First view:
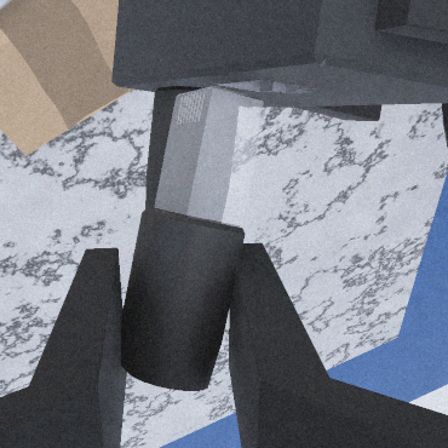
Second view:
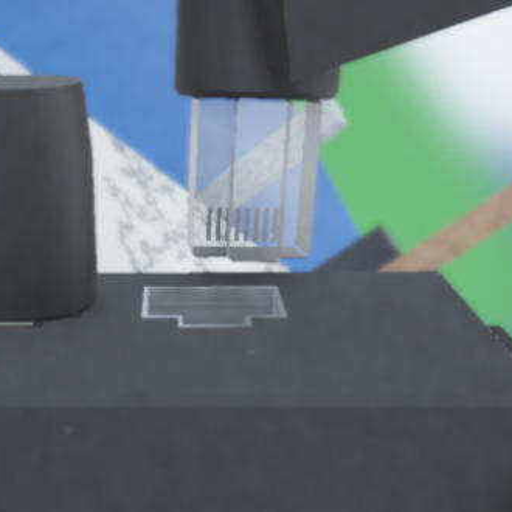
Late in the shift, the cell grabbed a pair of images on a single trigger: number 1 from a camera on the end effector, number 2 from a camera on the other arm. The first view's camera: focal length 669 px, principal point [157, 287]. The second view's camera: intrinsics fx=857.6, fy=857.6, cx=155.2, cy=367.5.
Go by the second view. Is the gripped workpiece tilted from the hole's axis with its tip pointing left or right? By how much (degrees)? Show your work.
Tip at [245, 252]
20 mm back along its center line: [258, 42]
If it were straight, that would be at [253, 42]
The difference has a component of 5.6 px right
At about 10.78 px/mm, that's 5.6 / 10.78 = 0.5 mm
Its rear end leans asin(0.5 / 20) = 1° that way, so its tip points left
So: 1° left
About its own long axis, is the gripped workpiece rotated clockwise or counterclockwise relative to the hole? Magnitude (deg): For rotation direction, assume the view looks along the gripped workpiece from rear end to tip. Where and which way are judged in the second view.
4° counterclockwise
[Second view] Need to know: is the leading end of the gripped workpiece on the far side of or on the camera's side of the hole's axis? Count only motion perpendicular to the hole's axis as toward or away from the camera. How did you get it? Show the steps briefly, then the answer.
The second view: tip at [245, 252], hole at [212, 301]
The first view: tip at [218, 96], hole at [260, 86]
Let g be the gap along the axis, d the offset away from the second view's camera, and s the offset to the right in the second view
s ≈ 3.1 mm
In the second view it looks 5.1 mm out along the axis: 0.94 g + 0.35 d - 0.01 s = 5.1
In the first view it looks -4.9 mm across the axis (right is positive): -0.82 d + 0.57 s = -4.9
Solving: g = 2.4 mm, d = 8.1 mm
So: Far side
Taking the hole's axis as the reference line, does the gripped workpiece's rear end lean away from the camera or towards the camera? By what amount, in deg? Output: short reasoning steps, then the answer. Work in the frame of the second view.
If it were straight, the gripped workpiece would be seen about 73° from end-on
It's seen about 79° from end-on
Its rear end leans 79 - 73 = 6° away from the camera, so its tip points towards the camera
So: 6° away
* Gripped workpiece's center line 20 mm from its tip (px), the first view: [185, 257]
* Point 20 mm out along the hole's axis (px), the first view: [240, 237]
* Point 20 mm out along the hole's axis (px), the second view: [216, 80]
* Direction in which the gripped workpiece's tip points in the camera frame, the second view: [-0.03, 0.95, 0.32]
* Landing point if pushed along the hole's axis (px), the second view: [245, 274]
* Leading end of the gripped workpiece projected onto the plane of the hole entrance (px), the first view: [220, 76]
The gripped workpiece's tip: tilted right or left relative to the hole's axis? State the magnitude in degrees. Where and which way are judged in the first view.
5° right
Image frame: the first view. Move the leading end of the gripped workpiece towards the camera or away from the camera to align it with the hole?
Away
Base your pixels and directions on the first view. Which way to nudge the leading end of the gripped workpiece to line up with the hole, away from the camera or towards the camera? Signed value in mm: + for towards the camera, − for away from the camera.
-7.1
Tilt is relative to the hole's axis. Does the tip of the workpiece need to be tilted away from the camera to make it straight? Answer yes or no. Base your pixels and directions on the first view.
no
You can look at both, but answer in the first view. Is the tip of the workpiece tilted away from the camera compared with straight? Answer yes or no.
yes
